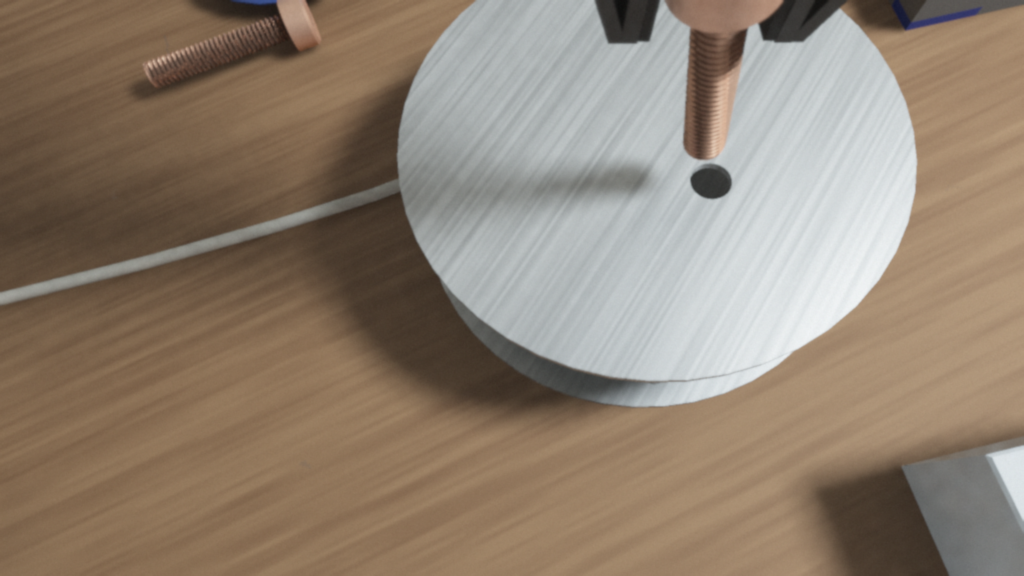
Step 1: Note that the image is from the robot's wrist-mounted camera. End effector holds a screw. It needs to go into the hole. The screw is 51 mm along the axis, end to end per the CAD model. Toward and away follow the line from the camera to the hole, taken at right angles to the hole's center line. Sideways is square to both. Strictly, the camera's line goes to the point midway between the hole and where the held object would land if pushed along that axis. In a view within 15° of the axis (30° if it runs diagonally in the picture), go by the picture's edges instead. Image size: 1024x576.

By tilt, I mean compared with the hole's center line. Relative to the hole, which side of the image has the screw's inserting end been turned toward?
Right

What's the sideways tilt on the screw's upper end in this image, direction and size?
Left, 6°

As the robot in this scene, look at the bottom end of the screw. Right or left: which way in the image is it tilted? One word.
right

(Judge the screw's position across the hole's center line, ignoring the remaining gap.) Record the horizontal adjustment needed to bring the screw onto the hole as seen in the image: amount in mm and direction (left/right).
4 mm right

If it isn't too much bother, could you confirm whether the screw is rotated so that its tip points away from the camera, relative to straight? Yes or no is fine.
Yes

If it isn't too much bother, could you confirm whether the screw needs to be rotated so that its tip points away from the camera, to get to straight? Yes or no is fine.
No
